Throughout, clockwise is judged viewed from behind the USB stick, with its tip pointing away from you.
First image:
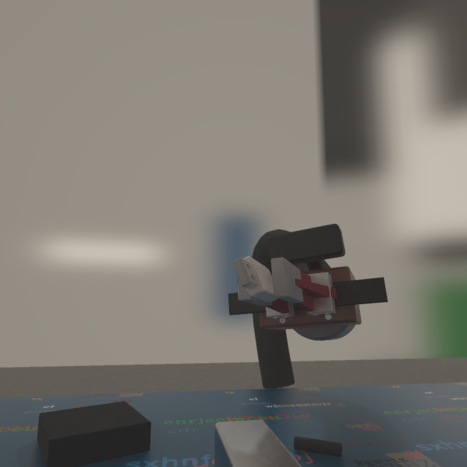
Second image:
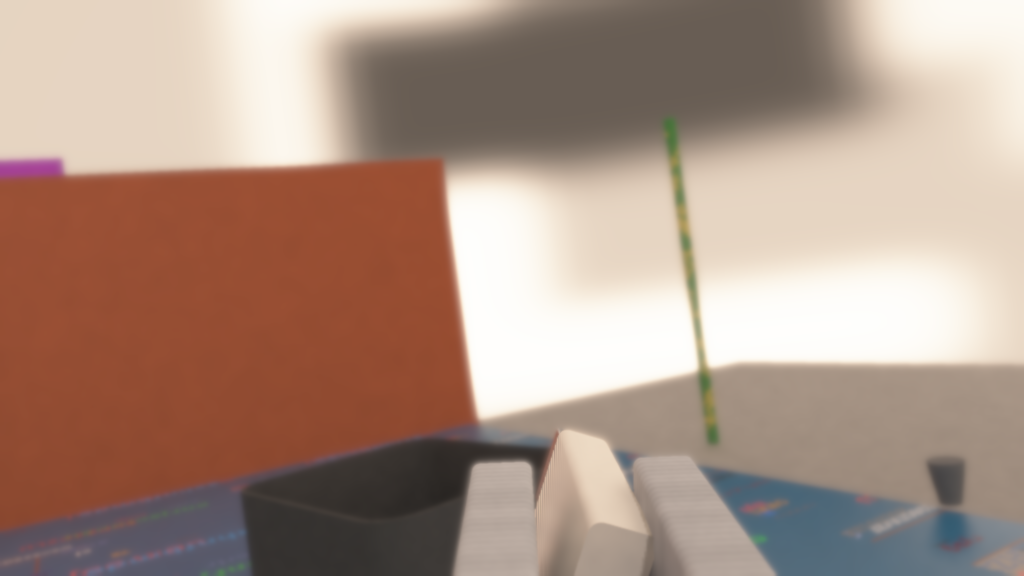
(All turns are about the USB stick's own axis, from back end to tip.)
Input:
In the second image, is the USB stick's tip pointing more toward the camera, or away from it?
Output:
away
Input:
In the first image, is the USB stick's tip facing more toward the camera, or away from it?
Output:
toward
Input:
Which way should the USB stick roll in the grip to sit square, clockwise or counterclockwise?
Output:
counterclockwise
